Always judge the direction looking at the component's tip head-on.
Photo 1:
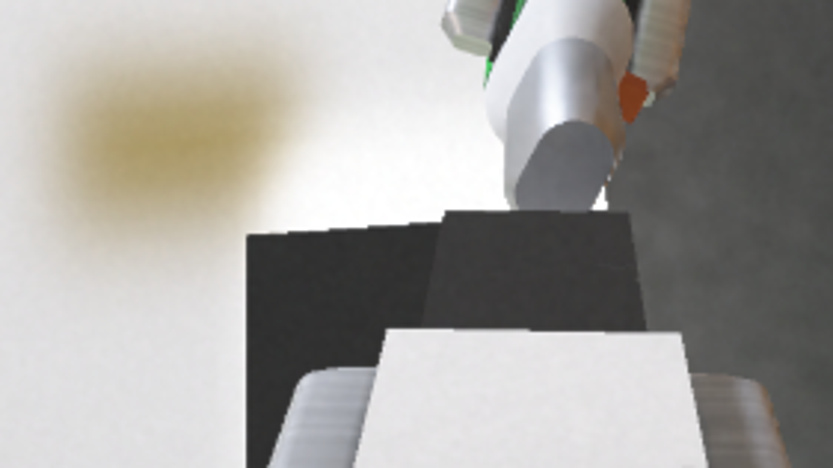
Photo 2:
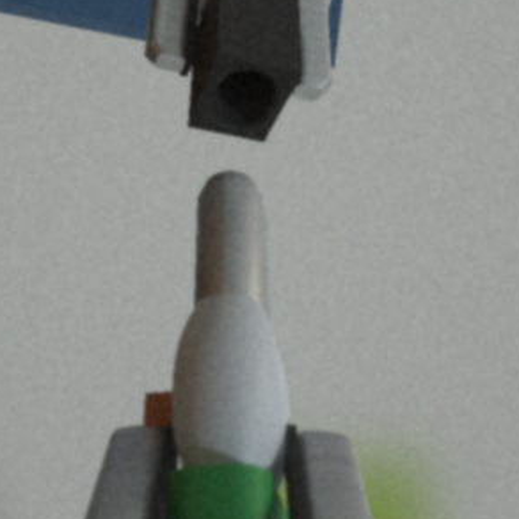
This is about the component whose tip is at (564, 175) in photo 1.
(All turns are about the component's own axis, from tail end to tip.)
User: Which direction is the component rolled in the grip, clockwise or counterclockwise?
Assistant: Clockwise

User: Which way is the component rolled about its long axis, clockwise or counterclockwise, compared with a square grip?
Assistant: Clockwise
